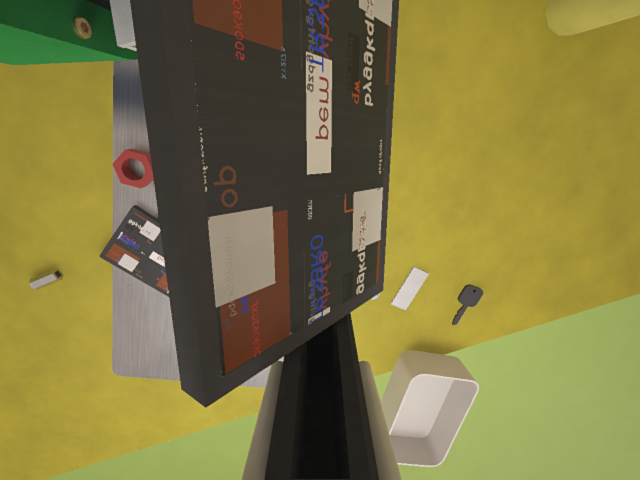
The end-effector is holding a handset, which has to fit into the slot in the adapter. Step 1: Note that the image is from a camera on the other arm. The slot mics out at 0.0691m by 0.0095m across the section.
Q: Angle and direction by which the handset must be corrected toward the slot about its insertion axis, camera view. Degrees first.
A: 37.9° counterclockwise

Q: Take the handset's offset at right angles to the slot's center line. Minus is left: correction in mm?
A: 3 mm

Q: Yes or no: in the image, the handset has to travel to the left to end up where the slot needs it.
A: No

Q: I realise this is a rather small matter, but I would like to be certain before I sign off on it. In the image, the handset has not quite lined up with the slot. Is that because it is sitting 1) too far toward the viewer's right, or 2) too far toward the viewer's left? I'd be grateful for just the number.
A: 2

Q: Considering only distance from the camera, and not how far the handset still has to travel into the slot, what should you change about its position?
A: Move it closer to the camera

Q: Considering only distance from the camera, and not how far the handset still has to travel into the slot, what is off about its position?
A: It is too far from the camera

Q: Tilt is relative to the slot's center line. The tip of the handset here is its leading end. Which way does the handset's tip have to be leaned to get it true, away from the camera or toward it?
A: Away
